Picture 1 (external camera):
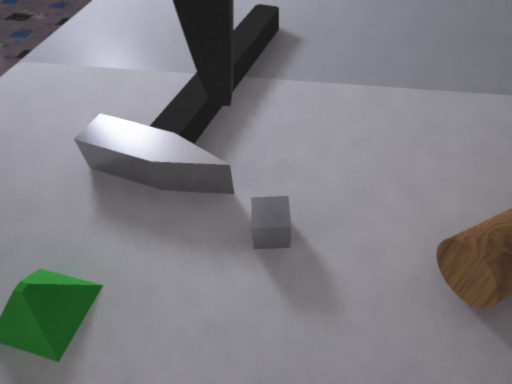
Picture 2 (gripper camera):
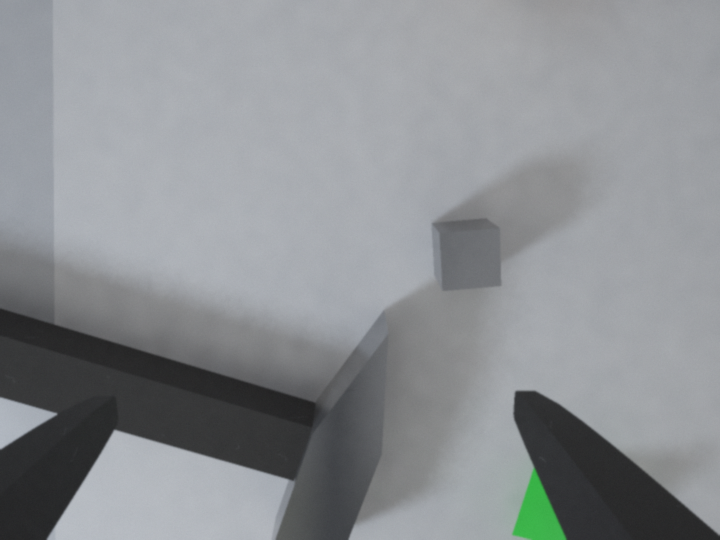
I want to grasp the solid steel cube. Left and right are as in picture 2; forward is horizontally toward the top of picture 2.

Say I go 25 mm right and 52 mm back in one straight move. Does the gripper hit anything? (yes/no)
no
